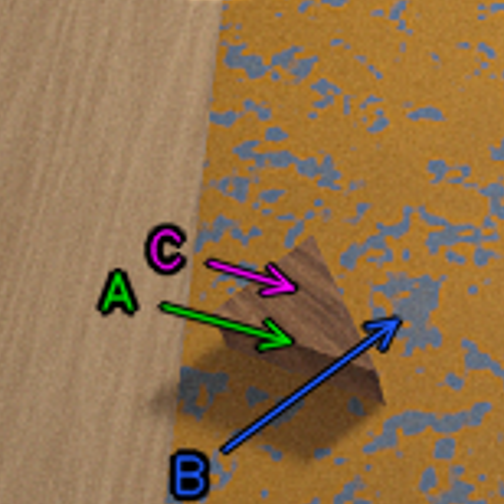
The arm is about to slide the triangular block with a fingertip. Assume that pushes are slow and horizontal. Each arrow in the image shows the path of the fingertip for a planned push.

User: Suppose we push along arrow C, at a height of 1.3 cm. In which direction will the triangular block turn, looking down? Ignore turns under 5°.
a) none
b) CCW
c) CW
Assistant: c
